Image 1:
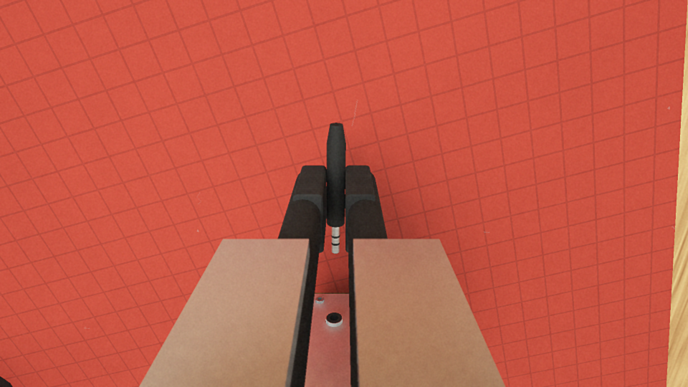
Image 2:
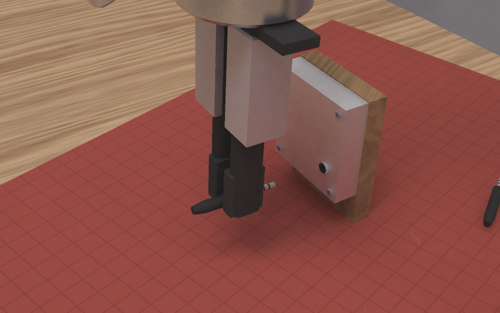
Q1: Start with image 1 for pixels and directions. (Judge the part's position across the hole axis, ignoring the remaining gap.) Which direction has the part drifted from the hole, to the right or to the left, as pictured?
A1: It has drifted to the right.
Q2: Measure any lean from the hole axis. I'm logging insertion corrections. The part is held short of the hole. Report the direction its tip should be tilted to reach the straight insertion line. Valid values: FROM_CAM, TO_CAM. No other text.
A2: TO_CAM
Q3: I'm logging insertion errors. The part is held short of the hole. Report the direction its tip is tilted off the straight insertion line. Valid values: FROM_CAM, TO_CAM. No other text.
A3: FROM_CAM
